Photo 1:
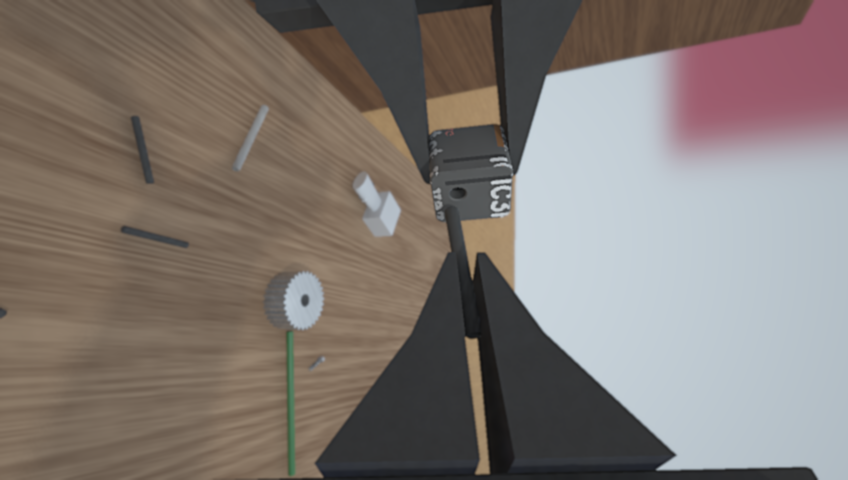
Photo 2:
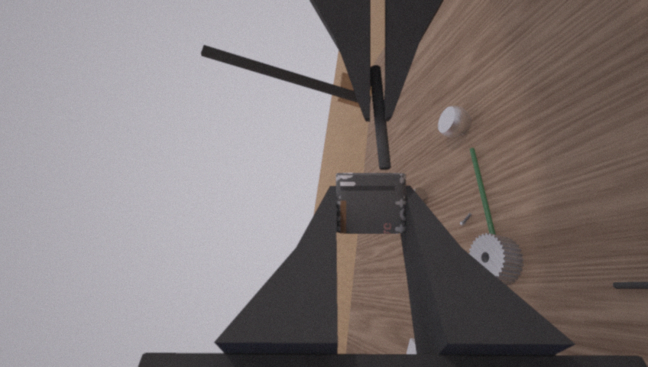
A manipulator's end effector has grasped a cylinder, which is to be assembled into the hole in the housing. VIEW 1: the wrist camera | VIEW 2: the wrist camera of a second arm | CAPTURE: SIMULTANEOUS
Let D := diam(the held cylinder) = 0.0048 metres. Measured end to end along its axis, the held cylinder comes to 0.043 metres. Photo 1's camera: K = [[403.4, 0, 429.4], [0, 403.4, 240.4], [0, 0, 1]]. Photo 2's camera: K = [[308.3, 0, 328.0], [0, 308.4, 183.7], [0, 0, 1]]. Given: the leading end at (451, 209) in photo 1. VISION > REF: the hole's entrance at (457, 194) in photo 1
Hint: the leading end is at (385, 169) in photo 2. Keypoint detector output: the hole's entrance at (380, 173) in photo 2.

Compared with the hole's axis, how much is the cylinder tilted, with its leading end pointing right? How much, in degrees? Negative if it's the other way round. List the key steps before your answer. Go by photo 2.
Leading end at (385, 169)
30 mm back along its center line: (377, 97)
If it were straight, that would be at (385, 93)
The difference has a component of 7.8 px left
At about 2.52 px/mm, that's 7.8 / 2.52 = 3.1 mm
Its tail end leans asin(3.1 / 30) = 6° that way, so its leading end points right
So: 6
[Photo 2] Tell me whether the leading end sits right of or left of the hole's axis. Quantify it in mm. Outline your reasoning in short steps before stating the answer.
Leading end at (385, 169), hole at (380, 173)
Gap along the axis ≈ 1.3 mm
Pushed straight in, it lands at (385, 172)
Its miss has a component of 4.4 px right
Scale that way ≈ 2.58 px/mm
Offset = 4.4 / 2.58 = 1.7 mm
So: Right, 1.7 mm
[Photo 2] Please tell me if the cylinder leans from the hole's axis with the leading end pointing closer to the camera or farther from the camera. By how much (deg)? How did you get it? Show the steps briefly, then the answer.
If it were straight, the cylinder would be seen about 90° from end-on
It's seen about 97° from end-on
Its tail end leans 97 - 90 = 7° farther from the camera, so its leading end points closer to the camera
So: Closer, 7°
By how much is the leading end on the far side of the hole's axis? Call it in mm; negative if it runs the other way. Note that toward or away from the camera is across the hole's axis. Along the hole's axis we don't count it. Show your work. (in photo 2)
Photo 2: leading end at (385, 169), hole at (380, 173)
Photo 1: leading end at (451, 209), hole at (457, 194)
Let g be the gap along the axis, d the offset away from photo 2's camera, and s the offset to the right in photo 2
s ≈ 1.7 mm
In photo 2 it looks 1.5 mm out along the axis: 1.0 g + 0.02 d = 1.5
In photo 1 it looks 4.7 mm out along the axis: 0.71 g + 0.7 d - 0.11 s = 4.7
Solving: g = 1.4 mm, d = 5.6 mm
So: 5.6
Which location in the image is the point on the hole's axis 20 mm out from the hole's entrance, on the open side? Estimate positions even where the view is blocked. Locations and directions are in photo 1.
(462, 243)
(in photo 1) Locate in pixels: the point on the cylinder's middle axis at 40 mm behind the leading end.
(472, 326)
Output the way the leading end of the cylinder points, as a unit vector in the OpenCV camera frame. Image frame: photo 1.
[-0.12, -0.85, 0.51]
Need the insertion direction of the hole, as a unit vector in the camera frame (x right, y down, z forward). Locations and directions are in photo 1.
[-0.02, -0.78, 0.62]
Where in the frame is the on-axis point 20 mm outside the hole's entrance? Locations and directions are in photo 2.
(381, 120)
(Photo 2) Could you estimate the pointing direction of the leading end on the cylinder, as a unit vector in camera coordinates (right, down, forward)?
[0.08, 0.99, -0.09]
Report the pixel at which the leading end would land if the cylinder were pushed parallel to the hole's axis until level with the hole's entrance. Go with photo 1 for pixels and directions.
(451, 206)
